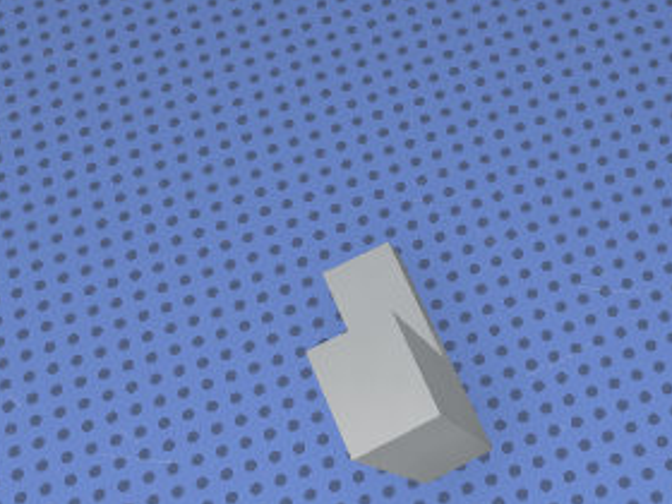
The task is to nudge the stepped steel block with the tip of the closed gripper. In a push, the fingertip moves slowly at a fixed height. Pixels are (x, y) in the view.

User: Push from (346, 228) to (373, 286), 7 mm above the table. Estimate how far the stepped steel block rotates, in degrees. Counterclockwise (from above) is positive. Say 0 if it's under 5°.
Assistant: 0
